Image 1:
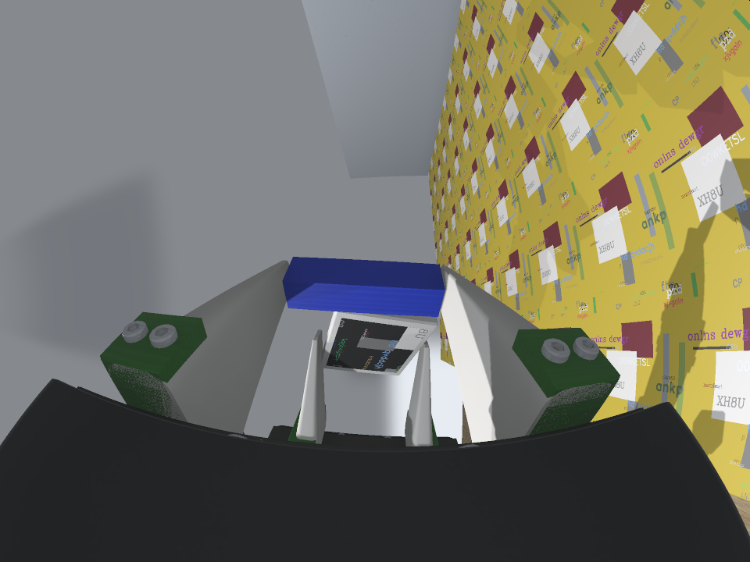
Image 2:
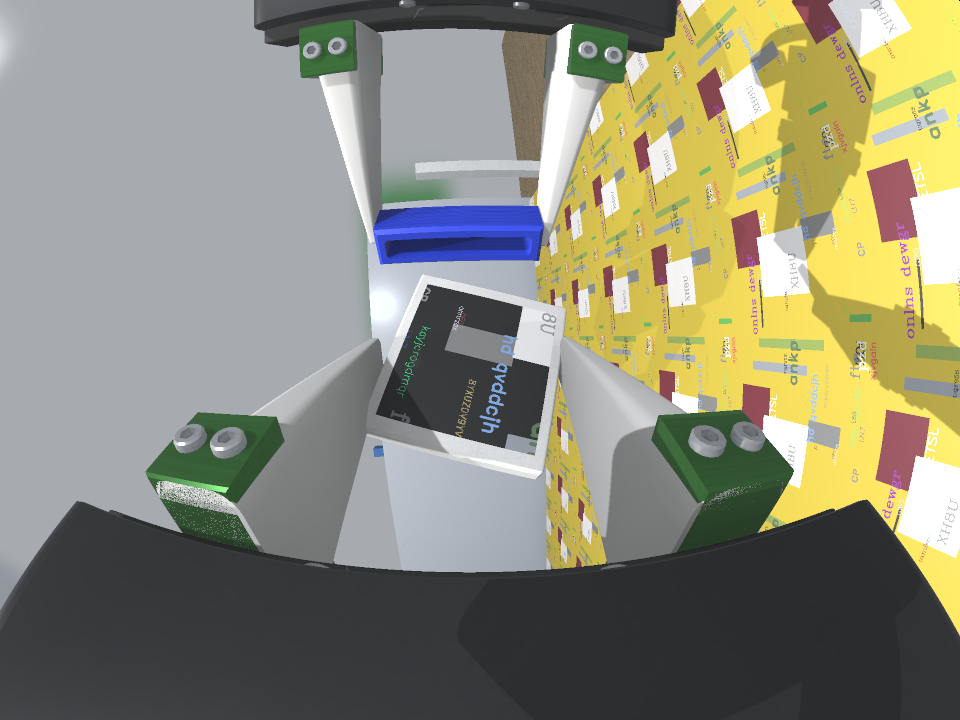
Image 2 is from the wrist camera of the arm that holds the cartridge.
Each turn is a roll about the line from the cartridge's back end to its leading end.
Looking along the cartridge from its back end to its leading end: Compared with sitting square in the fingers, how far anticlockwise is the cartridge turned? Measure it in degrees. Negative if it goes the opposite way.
-5.4
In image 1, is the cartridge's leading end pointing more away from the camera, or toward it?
Toward
